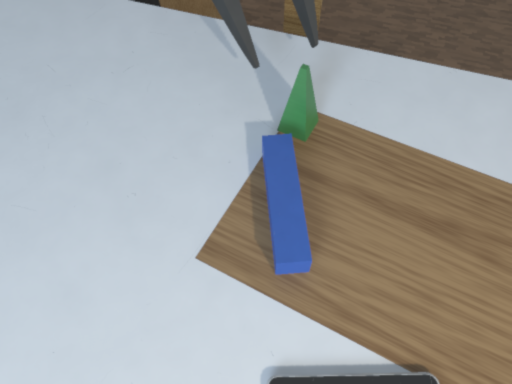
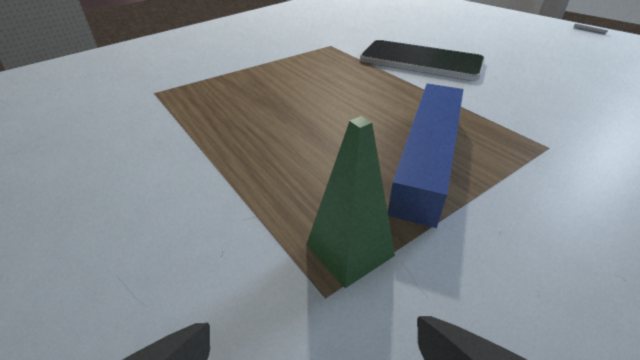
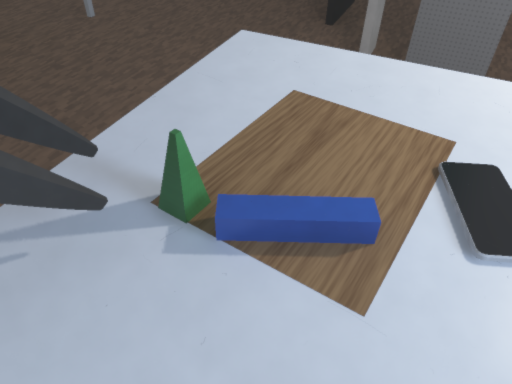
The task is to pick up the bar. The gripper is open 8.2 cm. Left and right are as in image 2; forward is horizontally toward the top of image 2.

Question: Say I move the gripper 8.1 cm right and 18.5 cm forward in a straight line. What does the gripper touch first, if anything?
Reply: The pyramid
